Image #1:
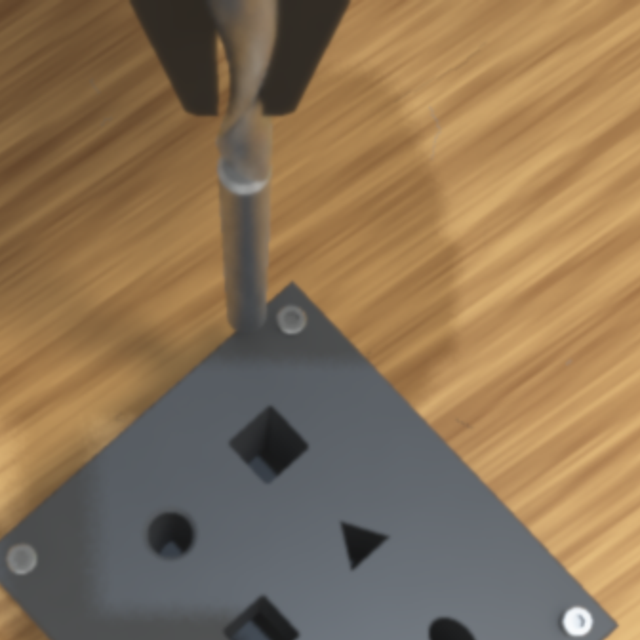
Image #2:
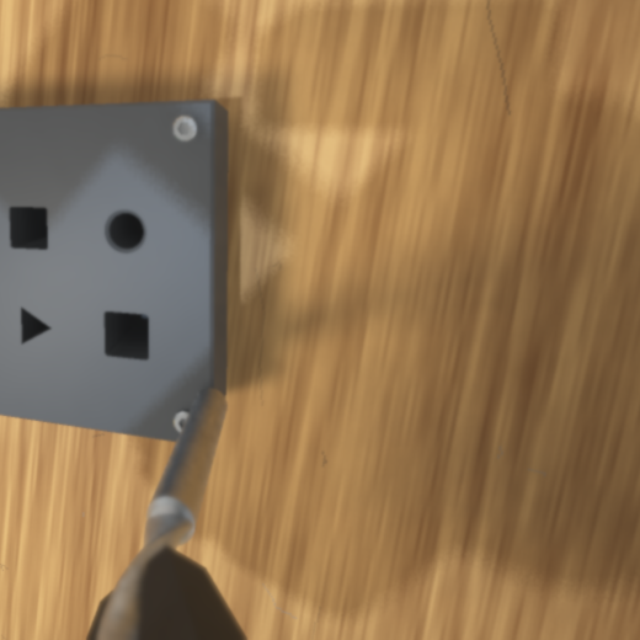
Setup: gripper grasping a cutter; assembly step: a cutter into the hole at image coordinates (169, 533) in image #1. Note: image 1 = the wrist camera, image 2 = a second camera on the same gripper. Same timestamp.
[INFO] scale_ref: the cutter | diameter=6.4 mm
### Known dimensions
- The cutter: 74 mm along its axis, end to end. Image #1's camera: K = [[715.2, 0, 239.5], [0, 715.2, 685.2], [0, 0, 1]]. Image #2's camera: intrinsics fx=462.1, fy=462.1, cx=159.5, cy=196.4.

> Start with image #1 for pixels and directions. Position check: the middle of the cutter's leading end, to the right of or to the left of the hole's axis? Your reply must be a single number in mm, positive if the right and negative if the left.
16.1

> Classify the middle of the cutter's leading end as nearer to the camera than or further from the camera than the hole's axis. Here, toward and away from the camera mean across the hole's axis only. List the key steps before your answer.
Image #1: leading end at [246, 316], hole at [169, 533]
Image #2: leading end at [211, 402], hole at [125, 231]
Let g be the gap along the axis, d the offset away from image #1's camera, and s the offset to the right in image #1
s ≈ 16.1 mm
In image #1 it looks 28.3 mm out along the axis: 0.28 g + 0.93 d - 0.23 s = 28.3
In image #2 it looks -1.5 mm out along the axis: 0.36 g - 0.44 d + 0.82 s = -1.5
Solving: g = 0.9 mm, d = 34.1 mm
Answer: further

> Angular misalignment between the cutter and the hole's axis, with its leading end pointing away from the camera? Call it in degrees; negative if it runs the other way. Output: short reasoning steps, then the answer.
If it were straight, the cutter would be seen about 31° from end-on
It's seen about 28° from end-on
Its back end leans 31 - 28 = 3° nearer to the camera, so its leading end points further from the camera
Answer: 3
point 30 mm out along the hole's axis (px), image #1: [145, 466]
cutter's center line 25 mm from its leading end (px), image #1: [245, 211]
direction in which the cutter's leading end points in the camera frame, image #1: [0.02, 0.02, 1.00]
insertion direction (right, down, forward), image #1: [0.00, 0.06, 1.00]
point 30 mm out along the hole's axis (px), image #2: [55, 263]
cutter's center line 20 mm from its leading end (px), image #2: [190, 463]
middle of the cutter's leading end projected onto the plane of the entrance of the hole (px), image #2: [212, 399]
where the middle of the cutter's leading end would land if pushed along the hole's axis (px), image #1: [246, 320]
